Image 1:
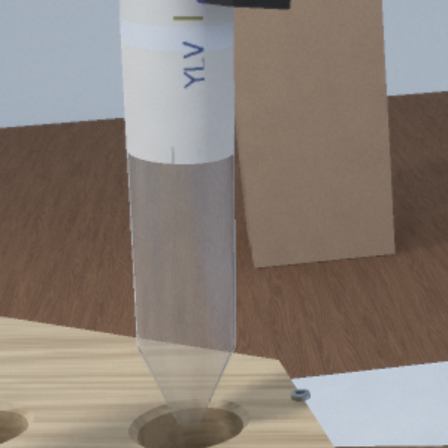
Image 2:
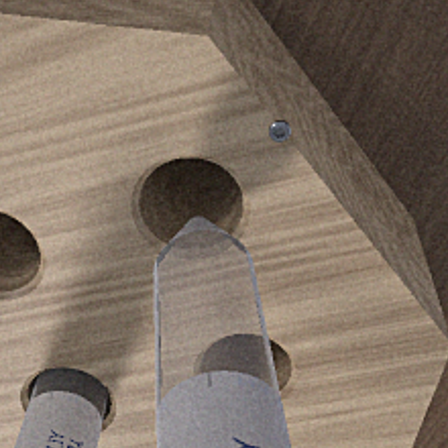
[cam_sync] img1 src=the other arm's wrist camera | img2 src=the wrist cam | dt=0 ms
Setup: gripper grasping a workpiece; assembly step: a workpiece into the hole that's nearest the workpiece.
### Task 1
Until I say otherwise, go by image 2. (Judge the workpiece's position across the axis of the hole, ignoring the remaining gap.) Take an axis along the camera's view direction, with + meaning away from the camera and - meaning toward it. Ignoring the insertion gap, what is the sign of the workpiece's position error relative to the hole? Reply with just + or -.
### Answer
+
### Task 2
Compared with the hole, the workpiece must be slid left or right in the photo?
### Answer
Left
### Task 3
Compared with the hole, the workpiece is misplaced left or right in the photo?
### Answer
Right
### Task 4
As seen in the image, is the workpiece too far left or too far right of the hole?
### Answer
Too far right
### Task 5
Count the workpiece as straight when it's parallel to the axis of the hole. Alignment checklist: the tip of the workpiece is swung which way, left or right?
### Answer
left
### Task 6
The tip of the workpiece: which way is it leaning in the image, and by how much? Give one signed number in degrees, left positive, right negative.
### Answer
6.6°
